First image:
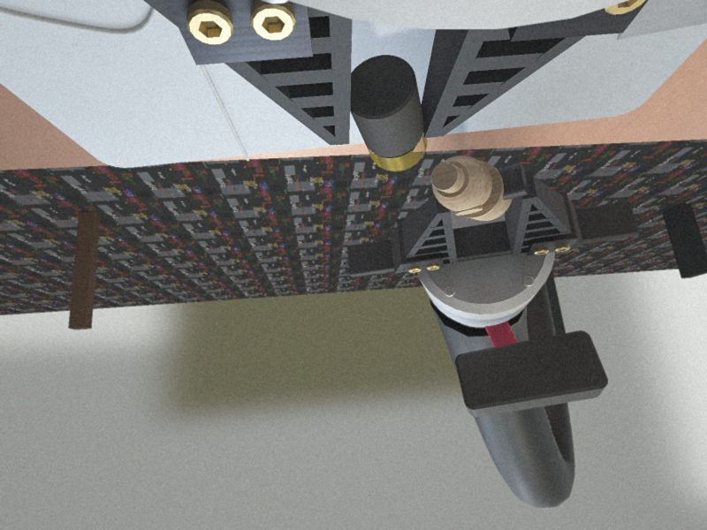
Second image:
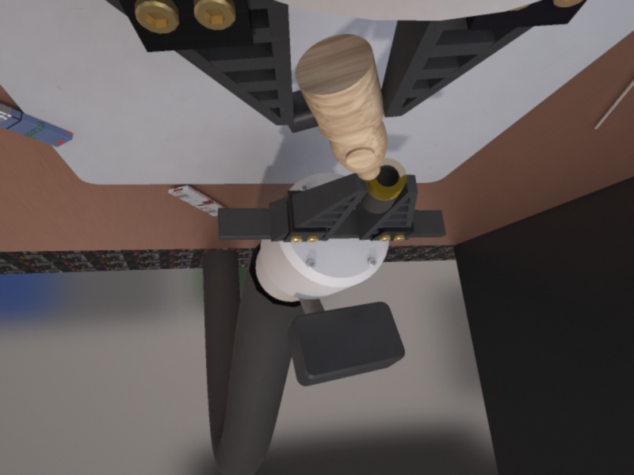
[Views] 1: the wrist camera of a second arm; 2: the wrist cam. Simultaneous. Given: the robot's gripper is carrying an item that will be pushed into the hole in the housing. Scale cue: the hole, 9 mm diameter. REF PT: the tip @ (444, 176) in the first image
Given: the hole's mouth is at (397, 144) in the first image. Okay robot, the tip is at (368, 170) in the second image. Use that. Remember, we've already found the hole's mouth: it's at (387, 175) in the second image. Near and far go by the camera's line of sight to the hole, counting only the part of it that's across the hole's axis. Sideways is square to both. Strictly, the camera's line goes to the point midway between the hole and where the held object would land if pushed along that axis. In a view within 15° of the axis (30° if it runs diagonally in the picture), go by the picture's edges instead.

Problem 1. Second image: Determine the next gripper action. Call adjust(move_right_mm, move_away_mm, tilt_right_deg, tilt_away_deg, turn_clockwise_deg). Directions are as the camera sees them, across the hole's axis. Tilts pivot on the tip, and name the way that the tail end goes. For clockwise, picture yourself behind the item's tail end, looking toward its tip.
adjust(6.8, 8.3, 21, -2, 0)
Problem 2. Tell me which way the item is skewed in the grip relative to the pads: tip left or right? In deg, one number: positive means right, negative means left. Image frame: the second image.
17.6
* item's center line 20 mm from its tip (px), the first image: (465, 185)
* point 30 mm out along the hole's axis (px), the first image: (412, 190)
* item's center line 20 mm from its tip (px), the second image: (356, 132)
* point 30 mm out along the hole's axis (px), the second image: (407, 135)
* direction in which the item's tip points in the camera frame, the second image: [0.30, 0.41, 0.86]
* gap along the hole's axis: 15.2 mm
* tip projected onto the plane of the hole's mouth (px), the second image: (362, 187)
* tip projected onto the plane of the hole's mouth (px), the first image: (440, 149)
